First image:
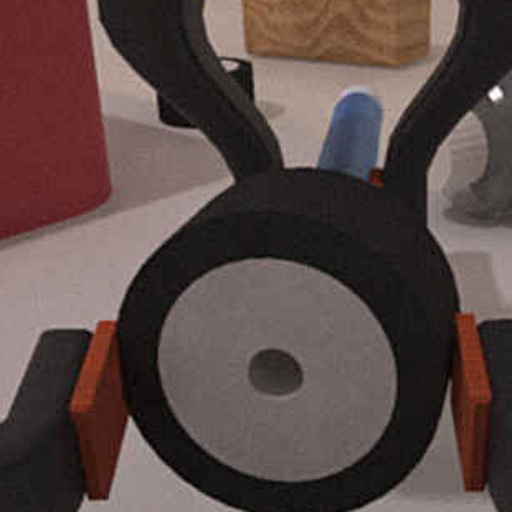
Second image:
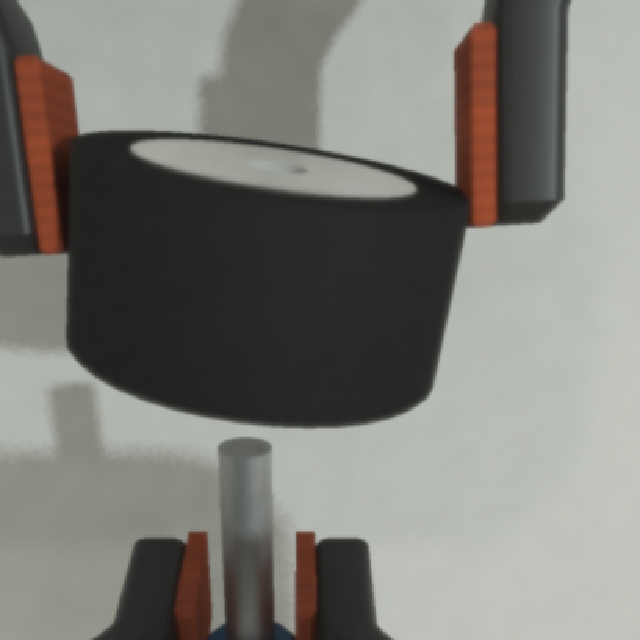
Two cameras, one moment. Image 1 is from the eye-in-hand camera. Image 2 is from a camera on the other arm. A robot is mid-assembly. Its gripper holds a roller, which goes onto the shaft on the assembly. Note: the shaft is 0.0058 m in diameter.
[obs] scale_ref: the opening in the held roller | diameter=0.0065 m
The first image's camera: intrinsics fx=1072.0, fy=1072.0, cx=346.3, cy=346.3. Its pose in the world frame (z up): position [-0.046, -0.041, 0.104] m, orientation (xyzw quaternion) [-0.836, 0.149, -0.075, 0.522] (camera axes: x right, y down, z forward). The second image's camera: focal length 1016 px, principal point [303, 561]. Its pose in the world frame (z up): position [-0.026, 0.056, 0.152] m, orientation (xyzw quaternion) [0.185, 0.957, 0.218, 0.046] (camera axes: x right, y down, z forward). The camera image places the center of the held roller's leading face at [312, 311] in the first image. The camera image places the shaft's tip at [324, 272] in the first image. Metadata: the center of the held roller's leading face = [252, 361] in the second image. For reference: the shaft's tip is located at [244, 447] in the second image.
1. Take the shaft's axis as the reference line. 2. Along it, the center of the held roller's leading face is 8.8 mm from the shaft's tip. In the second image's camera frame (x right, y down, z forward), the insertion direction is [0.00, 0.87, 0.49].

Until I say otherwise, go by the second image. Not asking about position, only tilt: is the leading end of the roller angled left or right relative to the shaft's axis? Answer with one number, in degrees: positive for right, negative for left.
-8
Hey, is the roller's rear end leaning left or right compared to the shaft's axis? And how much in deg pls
8 degrees right
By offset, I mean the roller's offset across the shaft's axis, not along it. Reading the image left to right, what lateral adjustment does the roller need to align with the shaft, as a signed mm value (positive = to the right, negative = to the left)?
-1.0 mm
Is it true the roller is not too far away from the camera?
No
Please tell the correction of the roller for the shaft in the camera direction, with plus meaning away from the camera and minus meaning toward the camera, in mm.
-2.1 mm
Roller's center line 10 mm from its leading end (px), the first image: [294, 341]
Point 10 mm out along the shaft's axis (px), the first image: [318, 298]
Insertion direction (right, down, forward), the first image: [0.05, -0.39, 0.92]
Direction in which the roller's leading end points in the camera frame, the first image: [0.19, -0.40, 0.90]
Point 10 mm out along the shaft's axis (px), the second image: [241, 356]
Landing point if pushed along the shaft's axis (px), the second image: [254, 439]
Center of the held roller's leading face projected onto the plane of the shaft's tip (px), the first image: [318, 287]
